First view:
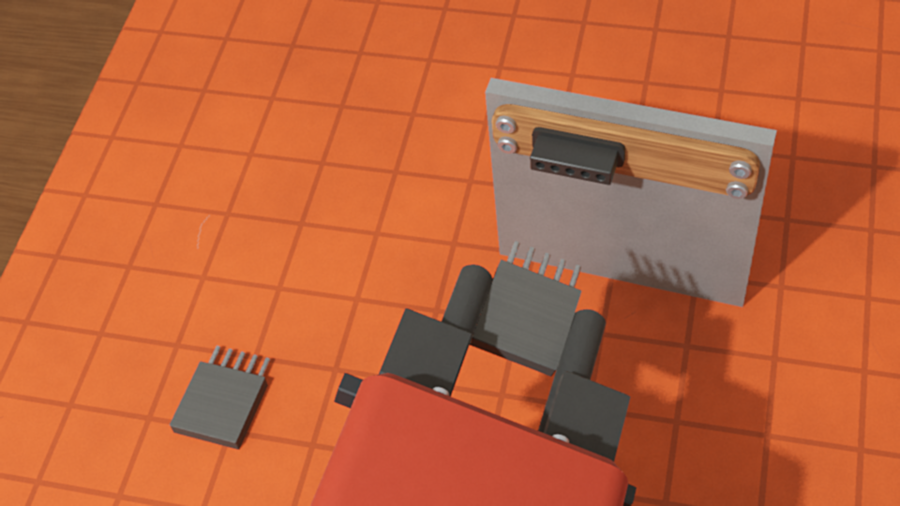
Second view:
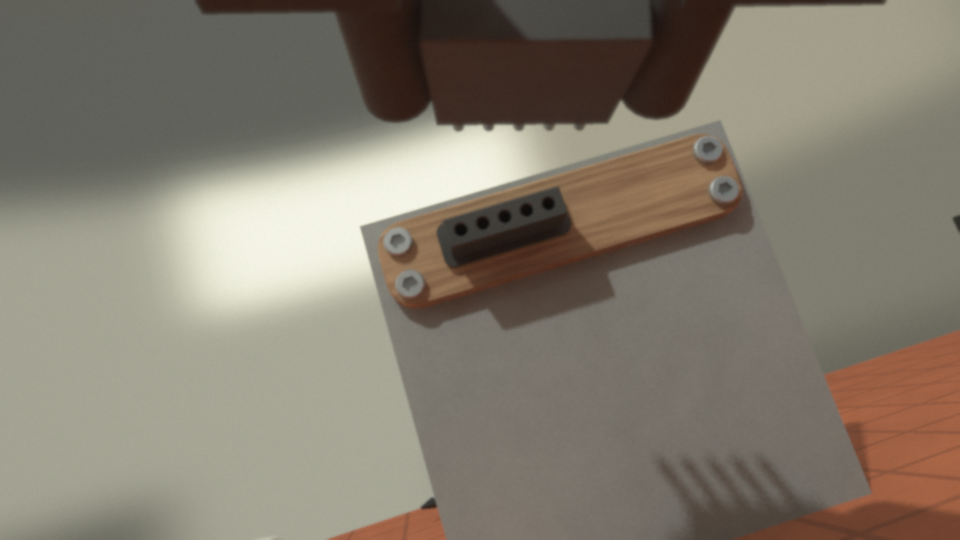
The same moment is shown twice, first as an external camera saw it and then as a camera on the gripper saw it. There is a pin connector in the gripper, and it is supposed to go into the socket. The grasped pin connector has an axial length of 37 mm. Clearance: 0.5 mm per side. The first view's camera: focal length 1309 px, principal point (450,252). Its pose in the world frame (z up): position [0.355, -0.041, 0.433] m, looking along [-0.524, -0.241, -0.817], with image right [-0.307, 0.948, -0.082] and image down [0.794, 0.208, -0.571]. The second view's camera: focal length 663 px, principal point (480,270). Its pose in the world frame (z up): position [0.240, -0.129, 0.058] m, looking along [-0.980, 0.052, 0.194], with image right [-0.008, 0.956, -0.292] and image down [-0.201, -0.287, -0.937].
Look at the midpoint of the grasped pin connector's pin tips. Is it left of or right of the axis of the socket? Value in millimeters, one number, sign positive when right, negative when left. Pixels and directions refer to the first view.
+1.7
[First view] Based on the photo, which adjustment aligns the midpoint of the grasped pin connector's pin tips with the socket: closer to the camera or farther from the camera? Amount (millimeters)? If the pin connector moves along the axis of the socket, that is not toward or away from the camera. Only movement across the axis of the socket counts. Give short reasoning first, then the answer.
The first view: tip at (547,254), socket at (569,171)
The second view: tip at (518,125), socket at (505,216)
Let g be the gap along the axis, d the offset away from the first view's camera, and s the offset to the right in the first view
s ≈ 1.7 mm
In the first view it looks 26.4 mm out along the axis: 0.8 g + 0.6 d = 26.4
In the second view it looks 15.4 mm out along the axis: 0.28 g - 0.94 d + 0.19 s = 15.4
Solving: g = 36.8 mm, d = -5.1 mm
Final answer: farther, 5.1 mm
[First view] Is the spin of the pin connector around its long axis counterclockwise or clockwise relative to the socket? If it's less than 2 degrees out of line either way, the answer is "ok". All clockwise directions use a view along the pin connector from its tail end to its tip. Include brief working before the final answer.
Across its tip, its midline runs from (513,241) to (581,267)
Matched to the socket, that would run from (513,246) to (582,262)
So it's rolled about 17° clockwise
Final answer: clockwise
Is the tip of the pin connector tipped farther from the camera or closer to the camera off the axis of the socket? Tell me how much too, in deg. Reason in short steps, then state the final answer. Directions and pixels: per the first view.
Tip at (547,254)
30 mm back along its center line: (518,338)
If it were straight, that would be at (520,335)
The difference has a component of 3.9 px farther from the camera
At about 1.64 px/mm, that's 3.9 / 1.64 = 2.4 mm
Its tail end leans asin(2.4 / 30) = 5° that way, so its tip points closer to the camera
Final answer: closer, 5 degrees
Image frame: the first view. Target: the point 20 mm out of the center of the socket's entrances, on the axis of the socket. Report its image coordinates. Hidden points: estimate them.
(553,219)
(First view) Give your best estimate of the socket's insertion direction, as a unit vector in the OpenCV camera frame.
[0.31, -0.79, 0.52]
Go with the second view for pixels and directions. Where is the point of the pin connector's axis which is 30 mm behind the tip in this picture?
(531,43)
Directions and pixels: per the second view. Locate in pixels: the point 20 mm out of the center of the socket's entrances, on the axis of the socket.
(508,187)
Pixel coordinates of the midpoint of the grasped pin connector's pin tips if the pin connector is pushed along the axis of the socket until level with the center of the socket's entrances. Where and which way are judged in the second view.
(510,193)
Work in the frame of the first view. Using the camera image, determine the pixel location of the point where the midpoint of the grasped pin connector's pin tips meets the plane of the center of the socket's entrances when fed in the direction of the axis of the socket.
(578,164)
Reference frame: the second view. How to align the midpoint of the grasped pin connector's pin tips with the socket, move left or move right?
left
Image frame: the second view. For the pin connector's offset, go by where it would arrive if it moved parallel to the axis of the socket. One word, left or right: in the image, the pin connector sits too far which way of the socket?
right
